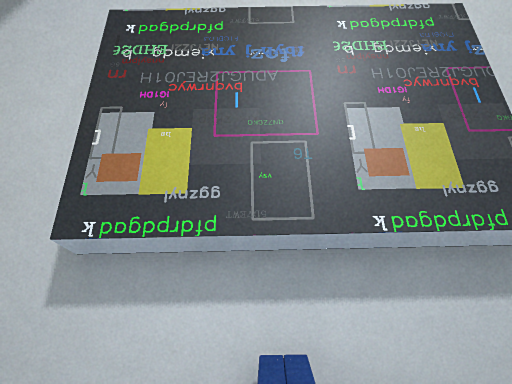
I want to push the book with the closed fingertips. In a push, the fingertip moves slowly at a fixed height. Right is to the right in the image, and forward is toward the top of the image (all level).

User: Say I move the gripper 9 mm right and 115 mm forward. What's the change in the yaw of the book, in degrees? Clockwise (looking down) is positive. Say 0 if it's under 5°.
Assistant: 0
